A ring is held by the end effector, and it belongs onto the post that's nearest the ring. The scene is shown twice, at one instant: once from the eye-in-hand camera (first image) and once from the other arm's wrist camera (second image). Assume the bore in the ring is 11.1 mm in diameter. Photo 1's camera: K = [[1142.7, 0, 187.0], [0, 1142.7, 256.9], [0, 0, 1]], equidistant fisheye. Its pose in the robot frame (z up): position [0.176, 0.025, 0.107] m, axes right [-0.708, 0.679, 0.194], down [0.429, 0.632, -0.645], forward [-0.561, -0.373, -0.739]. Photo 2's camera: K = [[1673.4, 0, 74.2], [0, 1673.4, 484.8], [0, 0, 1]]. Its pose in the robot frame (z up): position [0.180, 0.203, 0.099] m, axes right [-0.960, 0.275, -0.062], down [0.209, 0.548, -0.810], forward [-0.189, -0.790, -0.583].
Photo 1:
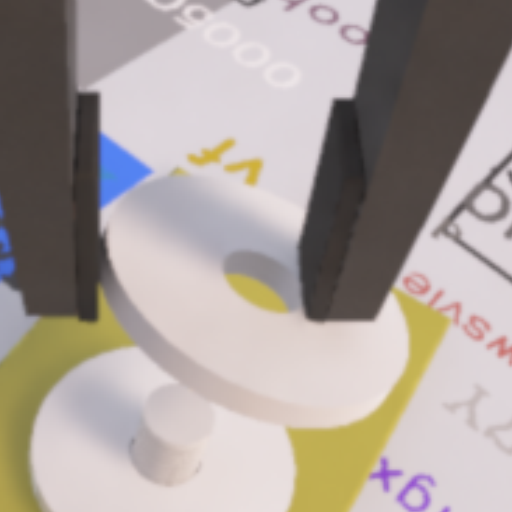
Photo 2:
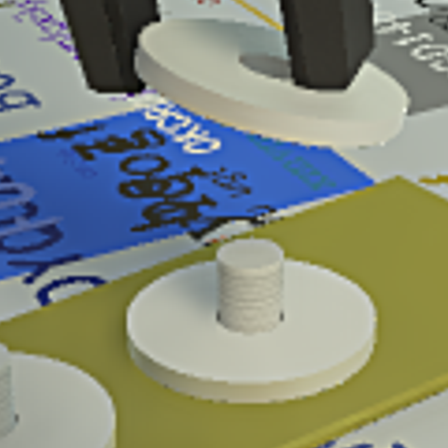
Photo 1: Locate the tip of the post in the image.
(179, 413)

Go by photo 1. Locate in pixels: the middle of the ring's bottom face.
(249, 304)

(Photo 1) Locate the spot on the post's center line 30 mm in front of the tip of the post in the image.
(225, 282)

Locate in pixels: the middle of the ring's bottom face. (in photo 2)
(267, 93)

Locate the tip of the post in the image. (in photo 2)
(250, 253)

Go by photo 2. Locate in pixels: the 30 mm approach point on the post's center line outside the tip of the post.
(249, 75)

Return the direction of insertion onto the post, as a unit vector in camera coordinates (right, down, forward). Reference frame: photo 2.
[0.06, 0.81, 0.58]

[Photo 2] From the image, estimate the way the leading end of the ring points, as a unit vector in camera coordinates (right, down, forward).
[-0.20, 0.83, 0.52]

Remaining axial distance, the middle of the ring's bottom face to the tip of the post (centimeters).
2.82 cm

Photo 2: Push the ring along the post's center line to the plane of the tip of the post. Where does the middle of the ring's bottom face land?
(266, 261)

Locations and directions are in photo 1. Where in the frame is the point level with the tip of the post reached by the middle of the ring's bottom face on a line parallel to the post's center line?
(203, 425)

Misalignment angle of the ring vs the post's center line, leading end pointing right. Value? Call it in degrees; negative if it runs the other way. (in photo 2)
-14.7

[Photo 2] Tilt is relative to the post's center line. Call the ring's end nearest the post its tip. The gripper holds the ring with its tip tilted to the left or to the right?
The tip is tilted to the left.

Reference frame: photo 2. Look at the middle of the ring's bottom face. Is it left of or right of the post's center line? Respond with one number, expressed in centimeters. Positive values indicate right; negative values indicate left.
0.26

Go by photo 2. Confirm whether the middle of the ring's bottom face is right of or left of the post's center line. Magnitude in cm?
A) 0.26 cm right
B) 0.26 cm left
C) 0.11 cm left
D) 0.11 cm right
A

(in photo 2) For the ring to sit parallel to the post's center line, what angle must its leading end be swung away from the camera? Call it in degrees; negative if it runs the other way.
5.2

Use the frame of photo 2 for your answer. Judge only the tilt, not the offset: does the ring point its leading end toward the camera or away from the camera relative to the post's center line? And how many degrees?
toward, 5.2°

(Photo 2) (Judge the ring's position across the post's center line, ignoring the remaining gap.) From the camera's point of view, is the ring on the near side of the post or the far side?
The near side.

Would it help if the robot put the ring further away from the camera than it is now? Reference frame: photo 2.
Yes

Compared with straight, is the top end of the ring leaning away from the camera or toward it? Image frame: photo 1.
Away

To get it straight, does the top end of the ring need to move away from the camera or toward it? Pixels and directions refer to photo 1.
Toward

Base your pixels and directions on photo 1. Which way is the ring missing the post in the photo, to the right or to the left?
It's missing it to the right.

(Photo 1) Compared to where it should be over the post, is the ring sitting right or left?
right
